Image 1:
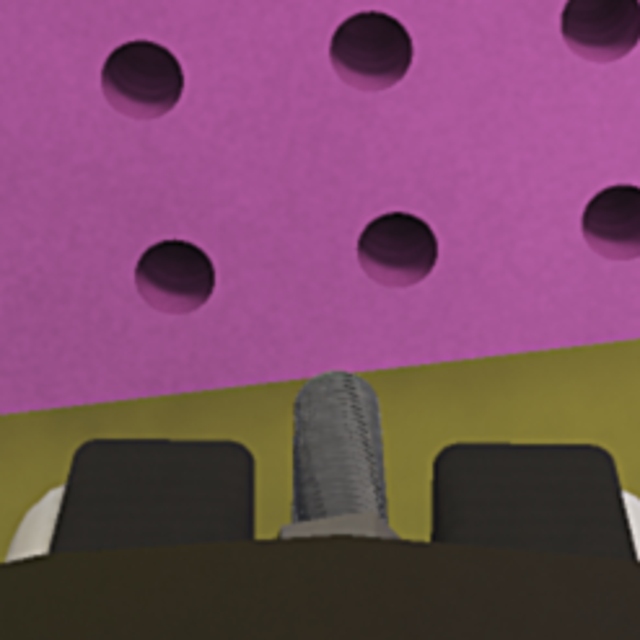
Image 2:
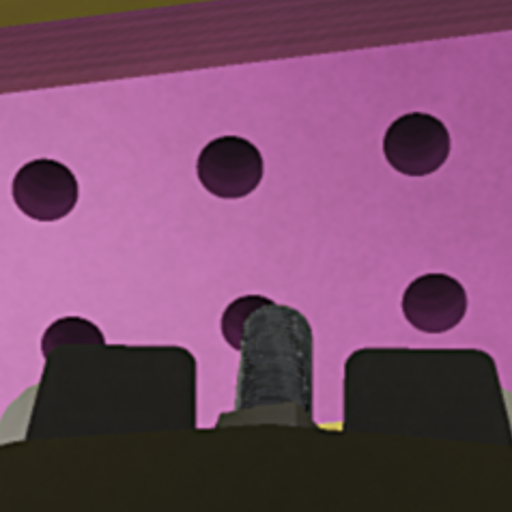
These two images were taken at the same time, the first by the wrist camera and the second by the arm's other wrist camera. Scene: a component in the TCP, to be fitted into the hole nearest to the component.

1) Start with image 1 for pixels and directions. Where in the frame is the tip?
[336, 407]

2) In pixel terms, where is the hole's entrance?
[397, 250]

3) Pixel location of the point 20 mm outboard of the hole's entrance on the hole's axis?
[402, 361]

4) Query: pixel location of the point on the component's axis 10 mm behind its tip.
[339, 489]

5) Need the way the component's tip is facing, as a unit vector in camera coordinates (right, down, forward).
[-0.01, -0.37, 0.93]

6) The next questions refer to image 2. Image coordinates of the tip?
[277, 336]

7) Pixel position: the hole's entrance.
[230, 167]

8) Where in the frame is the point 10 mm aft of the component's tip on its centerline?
[274, 395]

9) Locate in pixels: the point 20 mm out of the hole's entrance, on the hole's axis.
[223, 258]

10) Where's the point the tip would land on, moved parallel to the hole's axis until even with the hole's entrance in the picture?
[278, 184]

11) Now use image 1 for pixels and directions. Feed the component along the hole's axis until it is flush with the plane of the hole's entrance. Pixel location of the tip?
[339, 229]

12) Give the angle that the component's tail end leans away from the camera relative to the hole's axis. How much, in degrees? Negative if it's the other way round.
+2

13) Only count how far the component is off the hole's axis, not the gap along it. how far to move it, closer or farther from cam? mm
farther, 1.6 mm

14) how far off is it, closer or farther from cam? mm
closer, 1.6 mm

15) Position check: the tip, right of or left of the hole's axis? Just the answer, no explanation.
Left
